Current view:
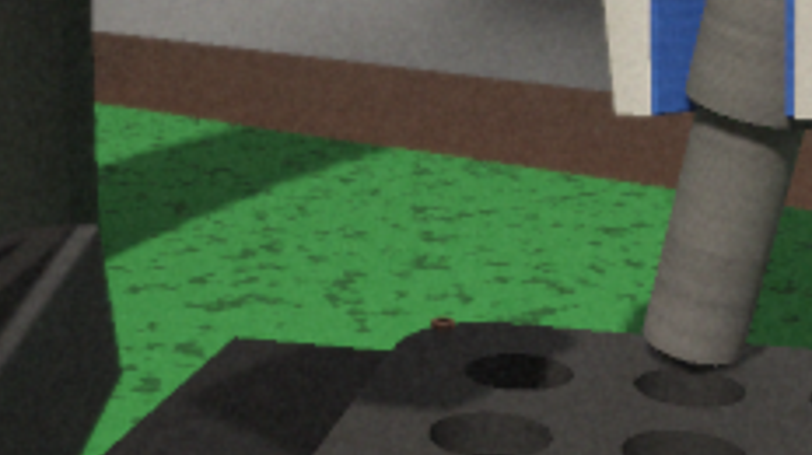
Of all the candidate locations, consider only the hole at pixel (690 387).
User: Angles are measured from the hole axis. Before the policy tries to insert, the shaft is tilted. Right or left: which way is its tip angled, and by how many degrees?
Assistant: Left, 9 degrees
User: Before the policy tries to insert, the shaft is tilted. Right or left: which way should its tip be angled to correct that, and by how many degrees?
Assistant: Right, 9 degrees
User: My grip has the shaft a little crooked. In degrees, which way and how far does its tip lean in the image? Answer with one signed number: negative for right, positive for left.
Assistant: 9°
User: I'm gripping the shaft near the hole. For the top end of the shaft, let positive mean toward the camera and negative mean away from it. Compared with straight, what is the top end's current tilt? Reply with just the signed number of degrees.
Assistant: 8
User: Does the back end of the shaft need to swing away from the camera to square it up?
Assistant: Yes
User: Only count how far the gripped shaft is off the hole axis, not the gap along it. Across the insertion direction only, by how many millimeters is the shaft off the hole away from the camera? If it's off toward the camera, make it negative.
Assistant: +14 mm
